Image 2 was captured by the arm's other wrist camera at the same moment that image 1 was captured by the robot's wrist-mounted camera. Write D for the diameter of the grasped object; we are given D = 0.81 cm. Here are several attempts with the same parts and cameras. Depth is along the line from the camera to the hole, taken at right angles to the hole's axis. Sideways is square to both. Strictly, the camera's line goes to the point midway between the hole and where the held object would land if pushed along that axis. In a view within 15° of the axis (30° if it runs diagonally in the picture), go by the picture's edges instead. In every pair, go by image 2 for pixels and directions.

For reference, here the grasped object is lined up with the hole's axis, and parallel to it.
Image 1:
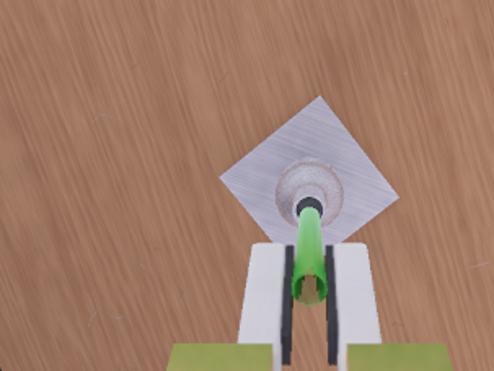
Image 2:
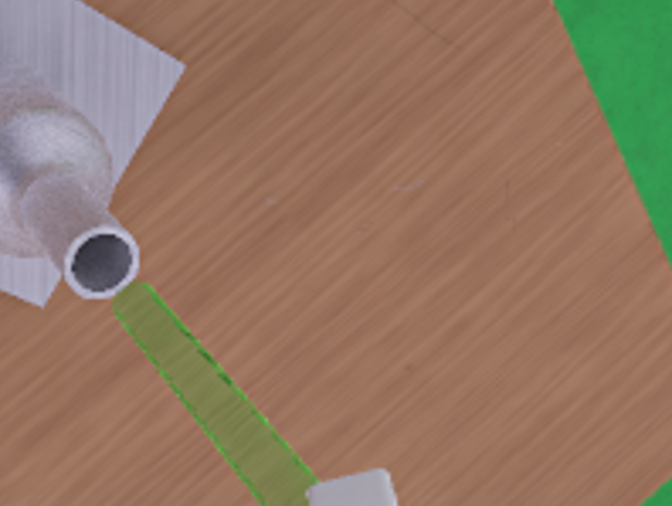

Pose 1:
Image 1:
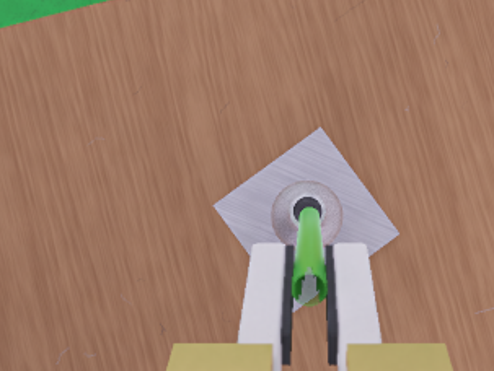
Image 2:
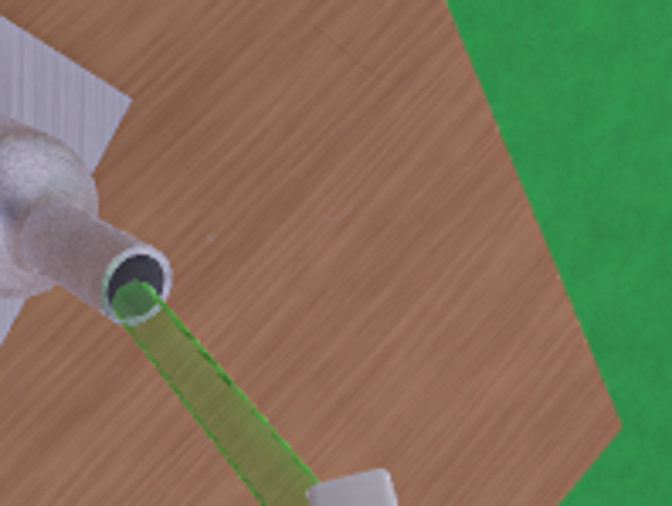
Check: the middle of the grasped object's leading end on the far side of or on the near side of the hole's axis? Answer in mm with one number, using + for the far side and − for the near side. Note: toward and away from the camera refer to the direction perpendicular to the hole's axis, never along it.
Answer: -0.8

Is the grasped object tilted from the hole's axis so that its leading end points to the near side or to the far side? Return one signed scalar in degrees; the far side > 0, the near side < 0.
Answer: 6.9

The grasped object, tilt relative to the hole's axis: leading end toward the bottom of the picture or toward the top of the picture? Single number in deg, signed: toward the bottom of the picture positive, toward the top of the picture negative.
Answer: -9.8
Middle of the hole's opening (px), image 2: (136, 286)
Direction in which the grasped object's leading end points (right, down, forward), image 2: [-0.42, -0.41, 0.81]

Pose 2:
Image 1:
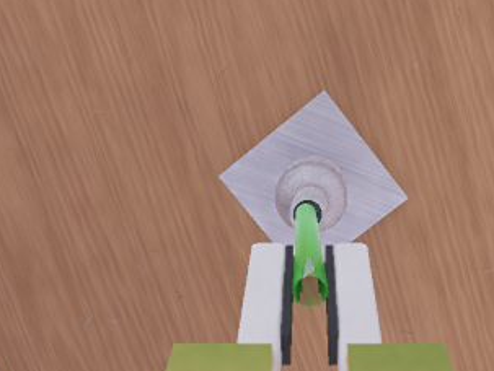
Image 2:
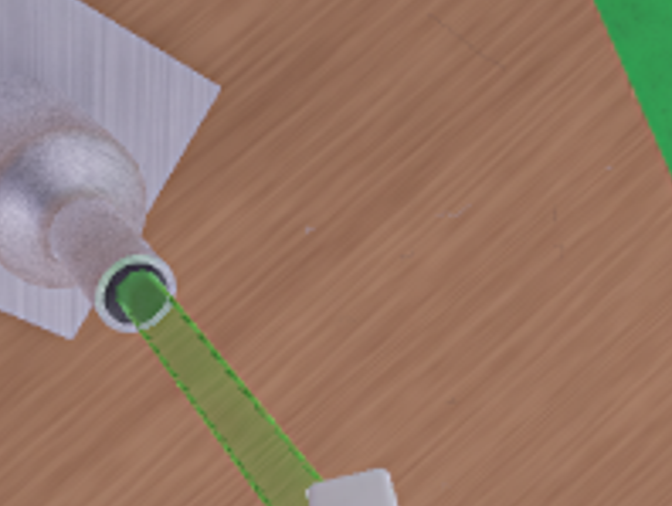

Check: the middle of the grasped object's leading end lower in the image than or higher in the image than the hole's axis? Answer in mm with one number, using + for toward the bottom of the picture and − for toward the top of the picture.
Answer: -0.8

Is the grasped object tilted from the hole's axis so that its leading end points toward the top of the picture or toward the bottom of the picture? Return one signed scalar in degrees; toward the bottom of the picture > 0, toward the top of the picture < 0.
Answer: -2.8

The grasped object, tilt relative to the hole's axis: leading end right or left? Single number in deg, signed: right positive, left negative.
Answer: -0.4
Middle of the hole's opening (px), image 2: (136, 294)
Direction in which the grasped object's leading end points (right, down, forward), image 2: [-0.41, -0.43, 0.81]
